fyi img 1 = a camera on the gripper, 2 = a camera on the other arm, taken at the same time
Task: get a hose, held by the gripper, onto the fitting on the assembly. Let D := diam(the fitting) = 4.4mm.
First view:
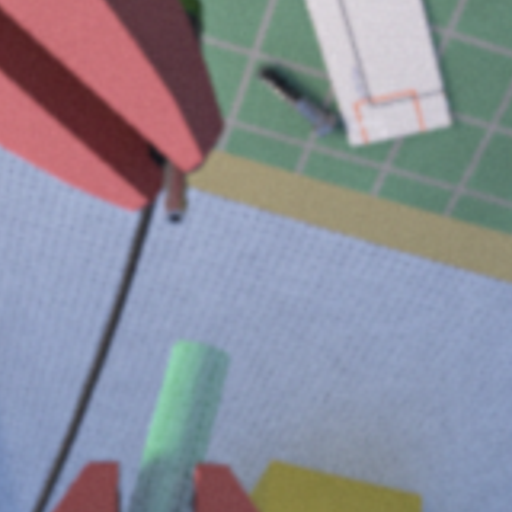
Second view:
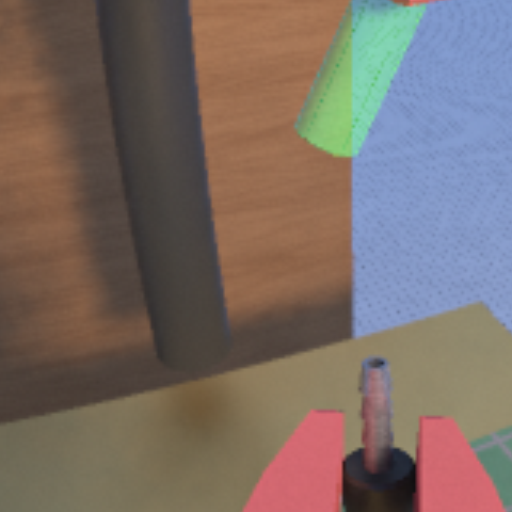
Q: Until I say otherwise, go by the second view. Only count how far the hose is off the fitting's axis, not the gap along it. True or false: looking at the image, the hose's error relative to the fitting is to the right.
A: False
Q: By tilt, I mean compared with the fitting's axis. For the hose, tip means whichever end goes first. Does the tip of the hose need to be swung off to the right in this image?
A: Yes.
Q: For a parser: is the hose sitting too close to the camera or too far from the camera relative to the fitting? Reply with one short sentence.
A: It is too far from the camera.
